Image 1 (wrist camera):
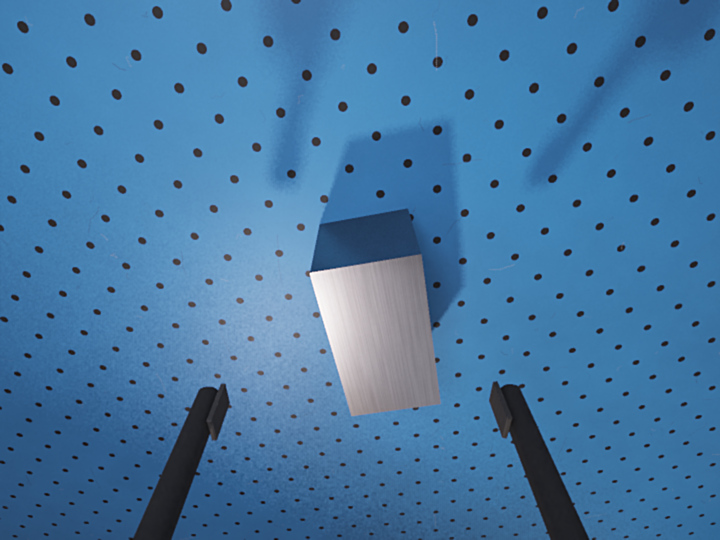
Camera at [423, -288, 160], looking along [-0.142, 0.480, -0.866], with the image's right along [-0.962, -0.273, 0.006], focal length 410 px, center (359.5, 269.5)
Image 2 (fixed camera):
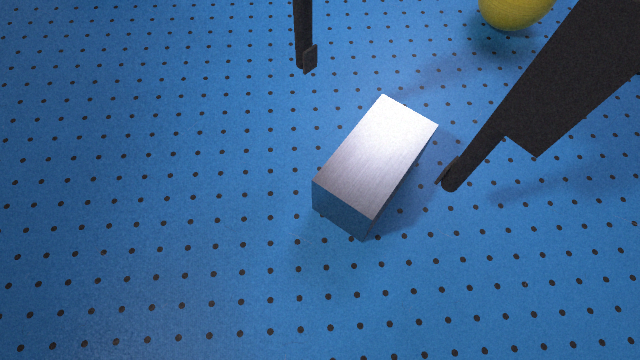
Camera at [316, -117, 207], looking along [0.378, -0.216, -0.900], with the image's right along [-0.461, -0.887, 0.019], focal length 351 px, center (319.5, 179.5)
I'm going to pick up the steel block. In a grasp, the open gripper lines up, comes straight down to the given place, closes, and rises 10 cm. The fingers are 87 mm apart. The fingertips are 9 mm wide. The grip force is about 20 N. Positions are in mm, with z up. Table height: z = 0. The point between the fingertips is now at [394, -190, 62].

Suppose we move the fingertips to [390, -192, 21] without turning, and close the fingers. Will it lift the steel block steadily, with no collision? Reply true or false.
true
